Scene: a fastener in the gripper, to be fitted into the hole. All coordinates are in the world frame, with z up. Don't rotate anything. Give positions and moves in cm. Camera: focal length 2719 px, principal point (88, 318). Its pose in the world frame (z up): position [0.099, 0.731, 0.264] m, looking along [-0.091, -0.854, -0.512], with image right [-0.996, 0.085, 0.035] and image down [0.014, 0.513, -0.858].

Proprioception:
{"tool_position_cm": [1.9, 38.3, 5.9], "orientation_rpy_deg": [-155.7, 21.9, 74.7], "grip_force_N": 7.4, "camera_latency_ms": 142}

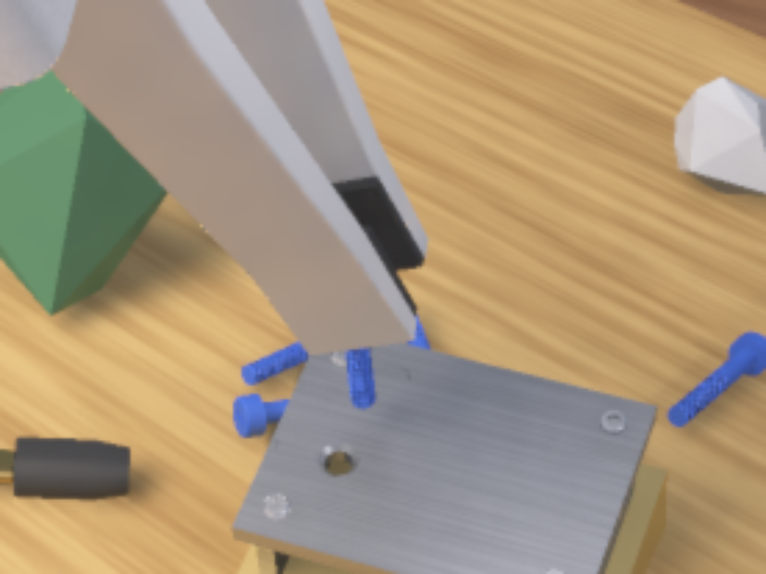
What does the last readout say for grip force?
7.4 N
